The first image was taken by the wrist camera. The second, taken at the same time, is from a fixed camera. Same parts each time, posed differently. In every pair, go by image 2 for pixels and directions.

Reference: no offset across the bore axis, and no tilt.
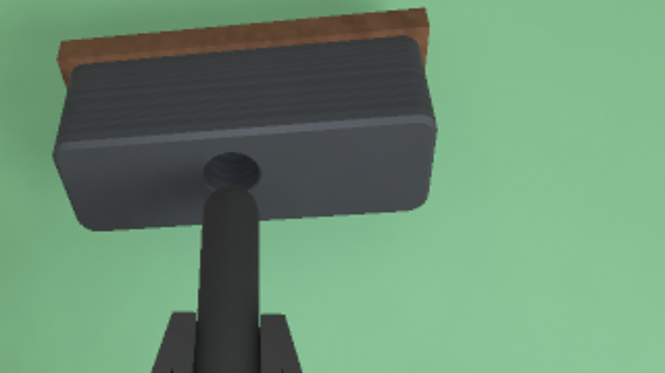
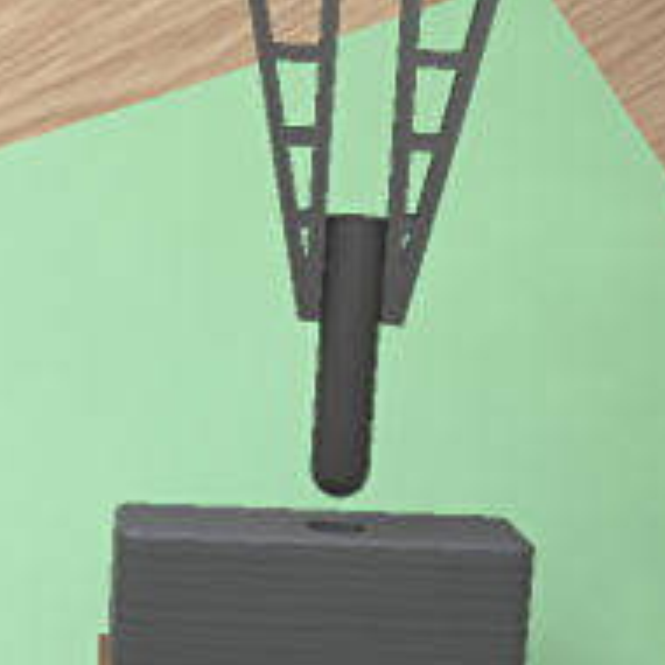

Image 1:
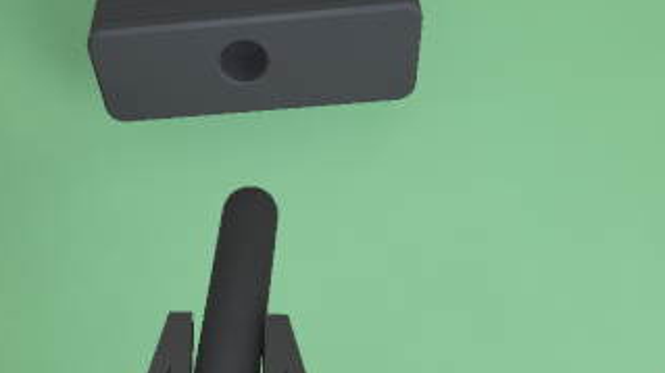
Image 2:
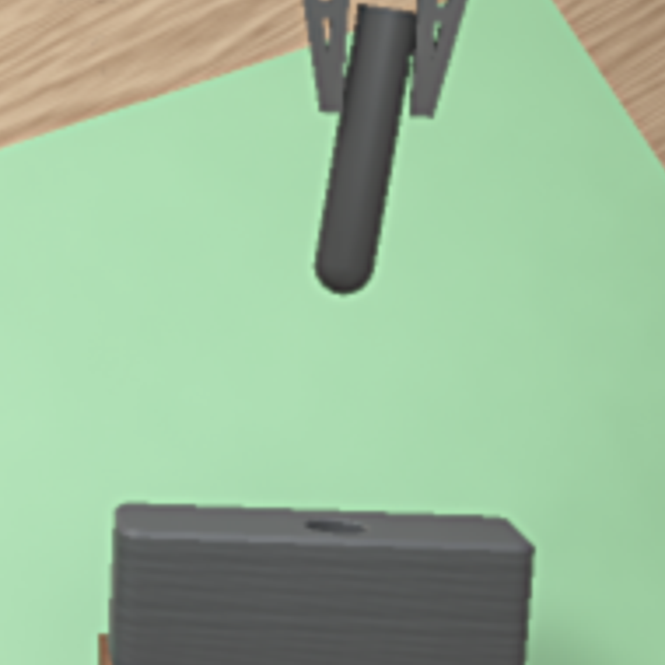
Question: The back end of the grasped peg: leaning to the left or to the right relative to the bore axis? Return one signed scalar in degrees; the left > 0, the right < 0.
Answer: -6
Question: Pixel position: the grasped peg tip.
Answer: (339, 294)
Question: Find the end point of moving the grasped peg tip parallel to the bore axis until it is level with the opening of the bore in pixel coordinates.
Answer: (324, 524)
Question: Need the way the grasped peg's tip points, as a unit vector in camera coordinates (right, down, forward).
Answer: [-0.15, 0.97, 0.18]
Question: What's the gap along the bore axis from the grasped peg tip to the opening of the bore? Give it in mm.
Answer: 47.8 mm

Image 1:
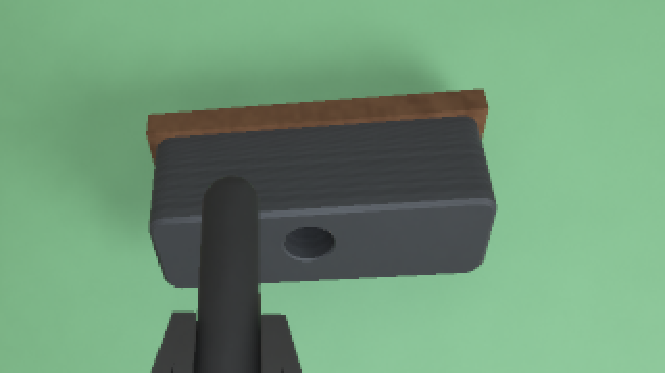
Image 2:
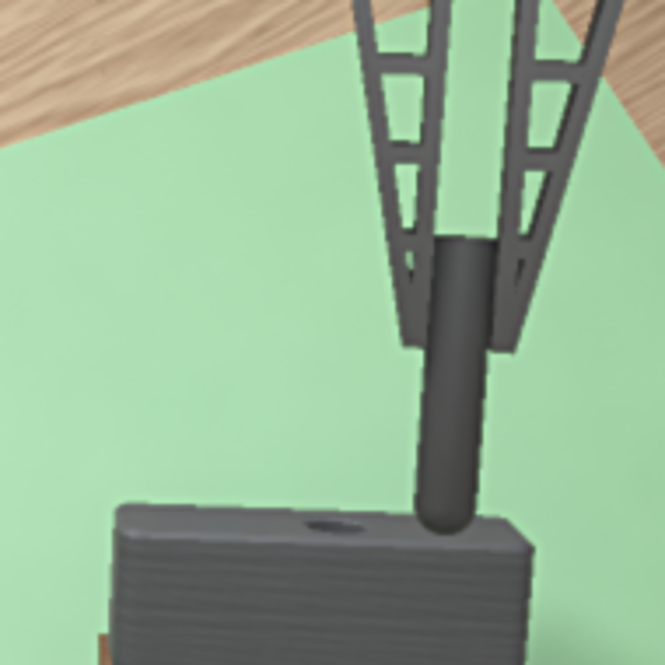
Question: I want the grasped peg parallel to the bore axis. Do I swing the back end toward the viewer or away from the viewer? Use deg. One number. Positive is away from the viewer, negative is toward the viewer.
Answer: -3
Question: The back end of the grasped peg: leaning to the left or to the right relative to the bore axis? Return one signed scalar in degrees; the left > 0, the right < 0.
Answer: 0
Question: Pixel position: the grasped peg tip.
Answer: (443, 535)
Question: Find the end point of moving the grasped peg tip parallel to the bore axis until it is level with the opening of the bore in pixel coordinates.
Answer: (441, 562)
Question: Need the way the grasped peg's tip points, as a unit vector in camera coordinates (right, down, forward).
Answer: [-0.05, 0.99, 0.12]
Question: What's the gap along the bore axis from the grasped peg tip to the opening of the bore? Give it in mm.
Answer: 5.5 mm

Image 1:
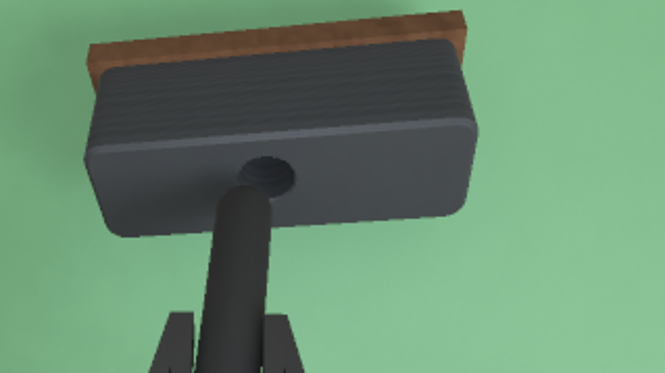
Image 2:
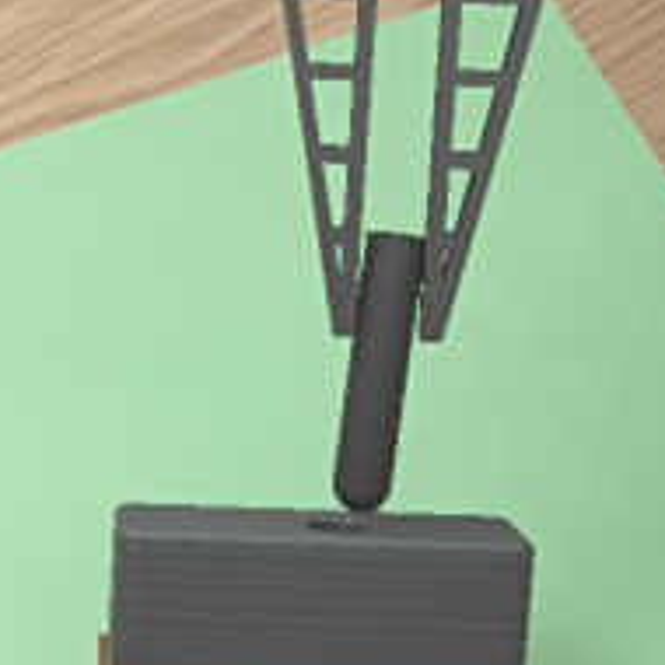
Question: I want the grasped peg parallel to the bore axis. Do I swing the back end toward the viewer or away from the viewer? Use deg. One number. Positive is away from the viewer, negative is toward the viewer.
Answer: -2
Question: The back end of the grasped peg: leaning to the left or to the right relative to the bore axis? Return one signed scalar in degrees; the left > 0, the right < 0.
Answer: -4
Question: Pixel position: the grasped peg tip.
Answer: (358, 512)
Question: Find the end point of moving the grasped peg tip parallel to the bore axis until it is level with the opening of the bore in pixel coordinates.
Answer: (357, 525)
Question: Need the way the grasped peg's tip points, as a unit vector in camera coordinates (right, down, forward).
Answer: [-0.12, 0.98, 0.16]
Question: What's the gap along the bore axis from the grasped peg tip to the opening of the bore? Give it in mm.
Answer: 2.8 mm
